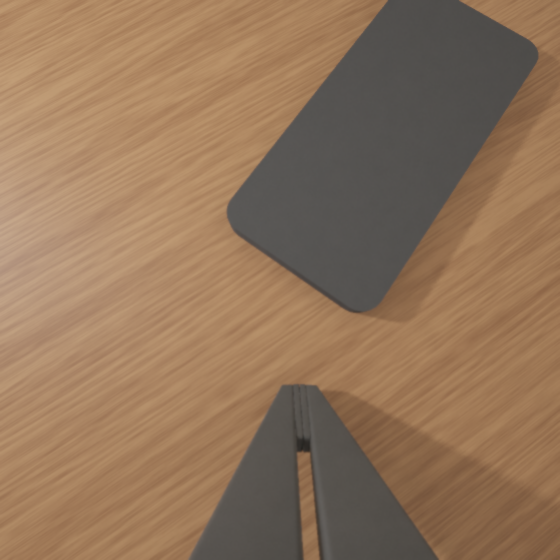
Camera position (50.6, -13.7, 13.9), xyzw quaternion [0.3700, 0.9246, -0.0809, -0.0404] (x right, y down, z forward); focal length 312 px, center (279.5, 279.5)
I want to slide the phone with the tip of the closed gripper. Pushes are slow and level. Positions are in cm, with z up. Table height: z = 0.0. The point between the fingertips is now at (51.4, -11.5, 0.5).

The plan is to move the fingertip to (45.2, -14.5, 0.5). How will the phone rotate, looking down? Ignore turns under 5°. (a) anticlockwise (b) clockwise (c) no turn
c

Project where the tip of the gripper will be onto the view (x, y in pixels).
(349, 239)

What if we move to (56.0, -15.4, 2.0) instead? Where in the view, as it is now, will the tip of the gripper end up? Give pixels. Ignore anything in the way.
(133, 408)

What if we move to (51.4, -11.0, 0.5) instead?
(307, 399)

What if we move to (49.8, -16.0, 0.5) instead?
(252, 285)
